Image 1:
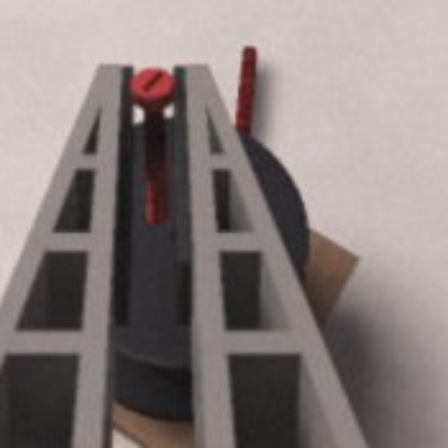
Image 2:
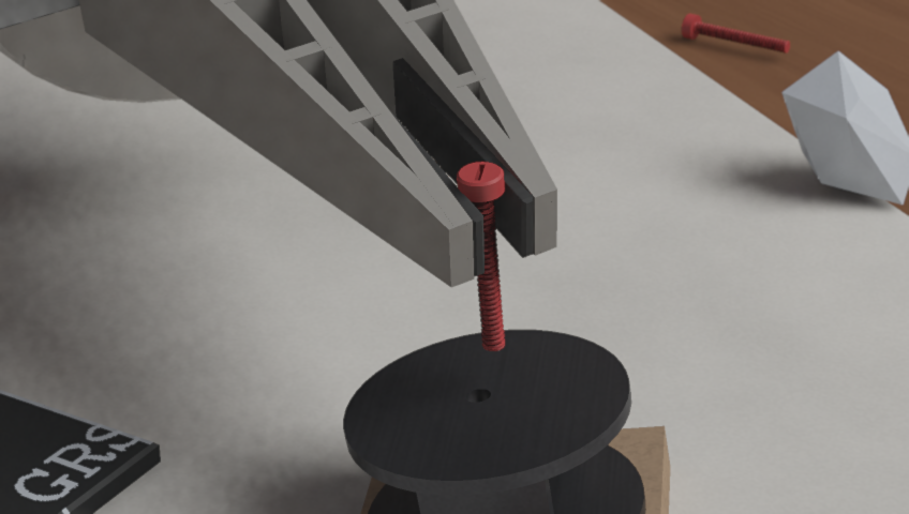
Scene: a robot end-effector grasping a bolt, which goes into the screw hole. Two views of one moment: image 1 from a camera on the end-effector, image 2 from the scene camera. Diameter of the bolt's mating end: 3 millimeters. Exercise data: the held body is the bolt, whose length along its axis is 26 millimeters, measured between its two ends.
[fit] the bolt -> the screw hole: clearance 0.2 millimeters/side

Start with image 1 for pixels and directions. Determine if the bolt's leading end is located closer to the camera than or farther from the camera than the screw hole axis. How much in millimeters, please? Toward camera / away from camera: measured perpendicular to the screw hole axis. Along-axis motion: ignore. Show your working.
Image 1: tip at (158, 217), screw hole at (182, 237)
Image 2: tip at (493, 345), screw hole at (478, 395)
Let g be the gap along the axis, d the offset away from image 1's camera, and s the offset to the right in image 1
s ≈ -3.5 mm
In image 1 it looks 2.5 mm out along the axis: 0.5 g + 0.87 d + 0.02 s = 2.5
In image 2 it looks 6.0 mm out along the axis: 0.87 g - 0.46 d - 0.19 s = 6.0
Solving: g = 5.9 mm, d = -0.4 mm
=> 0.4 mm closer

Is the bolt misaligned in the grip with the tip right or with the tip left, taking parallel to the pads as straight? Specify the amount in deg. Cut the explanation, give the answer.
2 degrees right

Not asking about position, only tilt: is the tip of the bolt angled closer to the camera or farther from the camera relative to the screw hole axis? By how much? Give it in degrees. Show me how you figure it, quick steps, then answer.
If it were straight, the bolt would be seen about 31° from end-on
It's seen about 39° from end-on
Its rear end leans 39 - 31 = 8° farther from the camera, so its tip points closer to the camera
=> 8 degrees closer

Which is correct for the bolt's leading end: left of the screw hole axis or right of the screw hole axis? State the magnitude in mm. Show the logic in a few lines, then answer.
Tip at (158, 217), screw hole at (182, 237)
Gap along the axis ≈ 5.9 mm
Pushed straight in, it lands at (158, 240)
Its miss has a component of 24.4 px left
Scale that way ≈ 6.94 px/mm
Offset = 24.4 / 6.94 = 3.5 mm
=> 3.5 mm left
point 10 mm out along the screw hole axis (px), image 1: (183, 197)
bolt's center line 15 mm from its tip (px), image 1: (155, 140)
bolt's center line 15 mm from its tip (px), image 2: (485, 247)
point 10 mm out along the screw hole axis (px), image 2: (466, 328)
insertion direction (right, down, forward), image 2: [0.16, 0.89, 0.43]
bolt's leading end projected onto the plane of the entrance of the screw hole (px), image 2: (500, 384)
